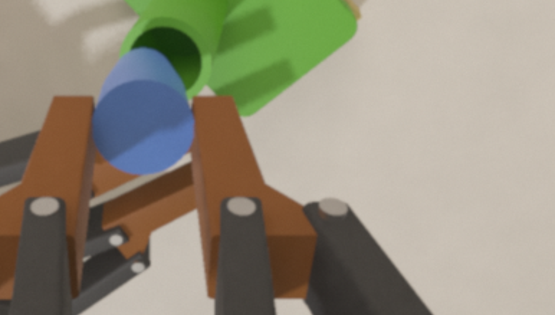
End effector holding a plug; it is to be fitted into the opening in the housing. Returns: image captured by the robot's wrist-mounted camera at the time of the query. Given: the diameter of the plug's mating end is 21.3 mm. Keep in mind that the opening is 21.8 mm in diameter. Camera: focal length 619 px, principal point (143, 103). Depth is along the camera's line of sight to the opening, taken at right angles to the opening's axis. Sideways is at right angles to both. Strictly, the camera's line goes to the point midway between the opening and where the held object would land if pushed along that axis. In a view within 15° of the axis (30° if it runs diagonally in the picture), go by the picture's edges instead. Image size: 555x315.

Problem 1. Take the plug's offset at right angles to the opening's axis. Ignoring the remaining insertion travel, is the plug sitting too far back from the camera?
Yes.
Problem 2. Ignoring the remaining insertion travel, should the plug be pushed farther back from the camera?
No.
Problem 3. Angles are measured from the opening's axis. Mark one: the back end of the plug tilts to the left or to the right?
right
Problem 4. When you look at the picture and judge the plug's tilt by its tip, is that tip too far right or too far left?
The tip is too far left.
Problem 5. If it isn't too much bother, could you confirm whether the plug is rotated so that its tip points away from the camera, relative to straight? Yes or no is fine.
Yes
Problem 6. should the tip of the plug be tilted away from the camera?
no
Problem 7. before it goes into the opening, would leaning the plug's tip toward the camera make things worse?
no
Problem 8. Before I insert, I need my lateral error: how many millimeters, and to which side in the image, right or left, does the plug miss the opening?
3.6 mm, left
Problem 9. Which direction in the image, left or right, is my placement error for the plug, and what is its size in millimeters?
Left, 3.6 mm
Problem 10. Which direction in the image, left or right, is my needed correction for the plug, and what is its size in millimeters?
Right, 3.6 mm
